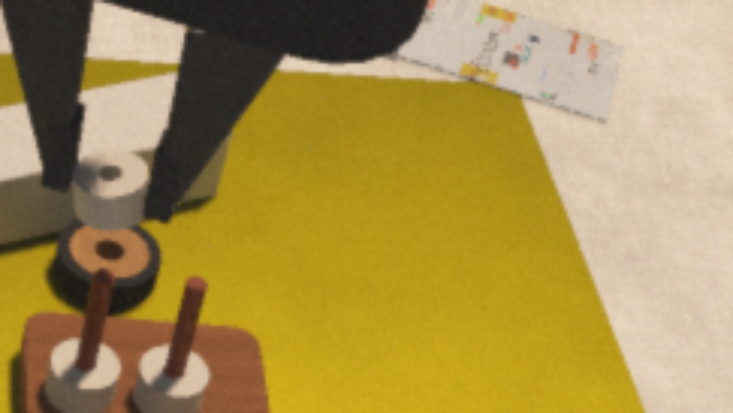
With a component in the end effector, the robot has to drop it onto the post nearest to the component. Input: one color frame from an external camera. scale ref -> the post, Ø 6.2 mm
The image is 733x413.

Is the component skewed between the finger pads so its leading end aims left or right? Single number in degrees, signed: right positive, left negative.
11
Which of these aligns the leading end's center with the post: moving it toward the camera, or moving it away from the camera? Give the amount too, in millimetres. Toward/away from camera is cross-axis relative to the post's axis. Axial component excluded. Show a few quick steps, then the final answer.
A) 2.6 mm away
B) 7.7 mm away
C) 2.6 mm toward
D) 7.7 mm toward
Leading end at [111, 207], post at [104, 274]
Gap along the axis ≈ 22.9 mm
Pushed straight on, it lands at [99, 267]
Its miss has a component of 6.1 px away from the camera
Scale that way ≈ 2.39 px/mm
Offset = 6.1 / 2.39 = 2.6 mm
So: C
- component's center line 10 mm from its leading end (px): [110, 179]
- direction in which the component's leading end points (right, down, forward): [0.07, 0.78, 0.62]
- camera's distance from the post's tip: 57.5 cm
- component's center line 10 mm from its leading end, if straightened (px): [117, 180]
